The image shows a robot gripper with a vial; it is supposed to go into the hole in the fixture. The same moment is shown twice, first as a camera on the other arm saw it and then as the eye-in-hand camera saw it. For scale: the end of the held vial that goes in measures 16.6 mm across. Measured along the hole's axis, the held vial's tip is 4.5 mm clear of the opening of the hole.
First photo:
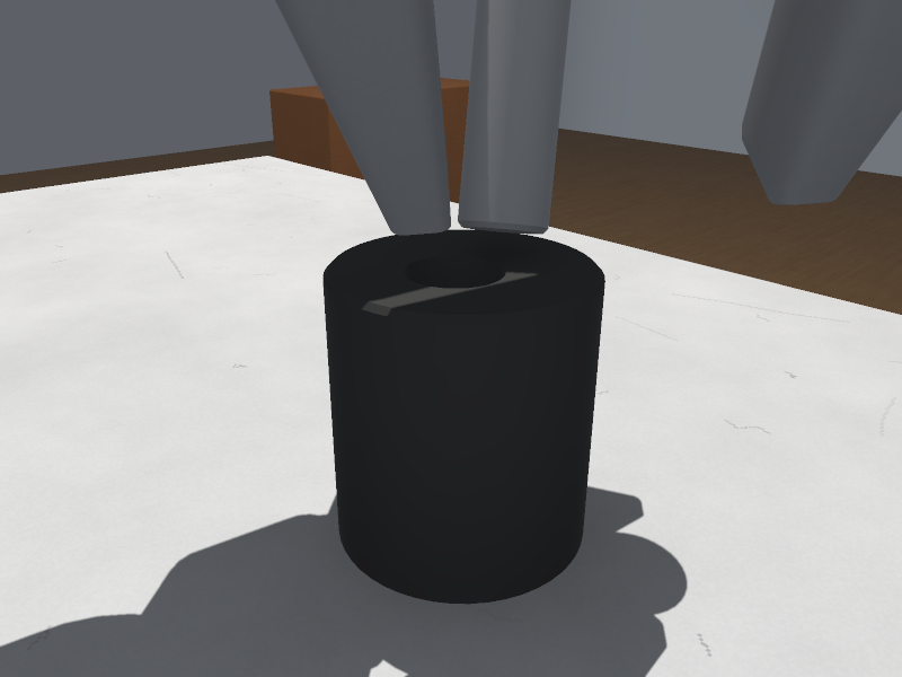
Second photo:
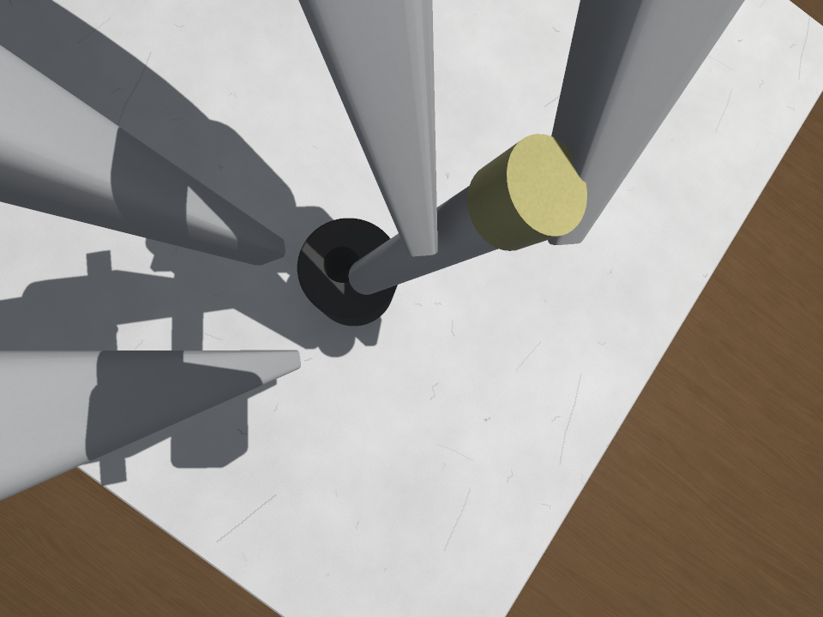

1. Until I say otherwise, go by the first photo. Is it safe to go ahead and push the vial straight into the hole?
Not yet. Swing the vial's top 4 degrees left and 18 degrees towards the camera, pivoting on its bottom. Move the vial 8 mm left and 10 mm towards the camera. Then push it straight in.

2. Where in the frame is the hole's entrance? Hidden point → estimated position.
(454, 271)

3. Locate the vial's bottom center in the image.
(502, 230)

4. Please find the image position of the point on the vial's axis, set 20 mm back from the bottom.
(512, 118)

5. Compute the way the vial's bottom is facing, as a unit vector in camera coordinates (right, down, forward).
[-0.09, 0.99, 0.10]

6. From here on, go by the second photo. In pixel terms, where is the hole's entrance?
(342, 264)

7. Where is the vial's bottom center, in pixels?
(365, 277)

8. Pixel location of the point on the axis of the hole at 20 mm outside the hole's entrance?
(338, 253)

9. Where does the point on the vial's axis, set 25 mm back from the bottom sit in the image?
(383, 268)

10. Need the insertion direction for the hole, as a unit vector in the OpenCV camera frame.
[-0.10, 0.12, 0.99]

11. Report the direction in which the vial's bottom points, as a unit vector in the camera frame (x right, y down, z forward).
[-0.41, 0.08, 0.91]

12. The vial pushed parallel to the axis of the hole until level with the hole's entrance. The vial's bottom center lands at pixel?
(365, 279)

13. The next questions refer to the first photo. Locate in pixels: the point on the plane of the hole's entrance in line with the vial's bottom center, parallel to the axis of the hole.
(501, 254)
